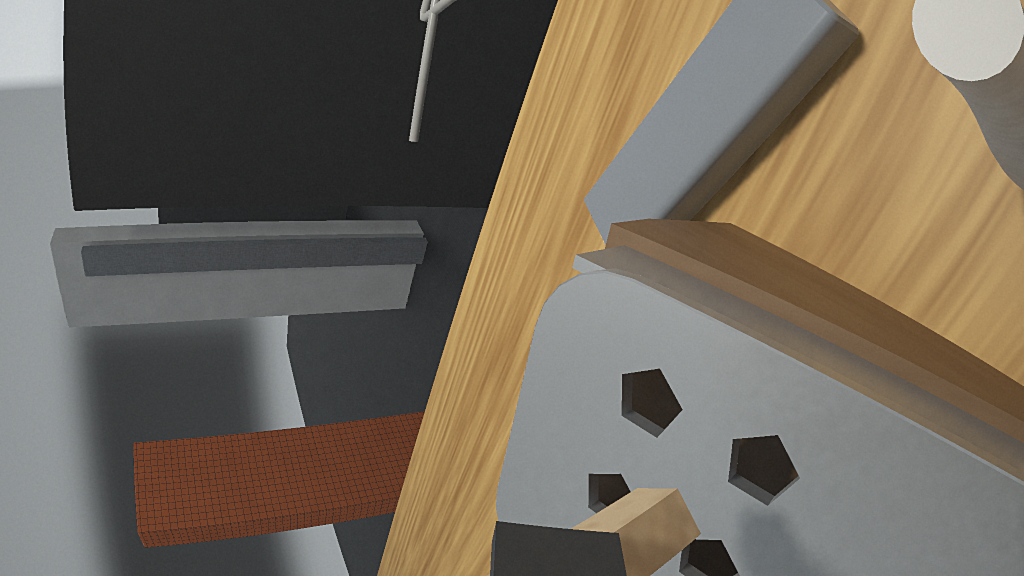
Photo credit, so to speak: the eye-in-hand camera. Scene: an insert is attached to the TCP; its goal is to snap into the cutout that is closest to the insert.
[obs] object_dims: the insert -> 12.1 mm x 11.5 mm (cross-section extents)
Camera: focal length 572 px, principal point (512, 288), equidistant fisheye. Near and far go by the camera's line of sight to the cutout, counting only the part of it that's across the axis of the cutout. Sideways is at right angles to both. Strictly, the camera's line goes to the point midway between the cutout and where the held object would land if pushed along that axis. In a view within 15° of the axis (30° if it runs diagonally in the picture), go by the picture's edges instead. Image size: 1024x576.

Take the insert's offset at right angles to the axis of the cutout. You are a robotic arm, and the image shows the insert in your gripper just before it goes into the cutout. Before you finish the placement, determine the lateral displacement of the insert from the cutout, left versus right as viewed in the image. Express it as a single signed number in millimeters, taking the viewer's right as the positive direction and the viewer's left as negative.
-5.5 mm

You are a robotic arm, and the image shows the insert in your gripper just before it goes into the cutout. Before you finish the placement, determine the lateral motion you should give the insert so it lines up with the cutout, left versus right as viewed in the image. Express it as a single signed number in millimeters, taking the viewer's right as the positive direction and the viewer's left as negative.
+5.5 mm

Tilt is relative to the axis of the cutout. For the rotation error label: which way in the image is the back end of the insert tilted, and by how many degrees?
Left, 4°

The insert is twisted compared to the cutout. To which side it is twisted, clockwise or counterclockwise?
Counterclockwise

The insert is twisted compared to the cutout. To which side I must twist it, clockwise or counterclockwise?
Clockwise

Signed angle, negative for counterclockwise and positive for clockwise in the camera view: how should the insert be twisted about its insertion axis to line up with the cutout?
2°

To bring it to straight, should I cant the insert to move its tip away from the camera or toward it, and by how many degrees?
Tip away from the camera, 3°

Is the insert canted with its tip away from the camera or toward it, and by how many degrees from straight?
Tip toward the camera, 3°
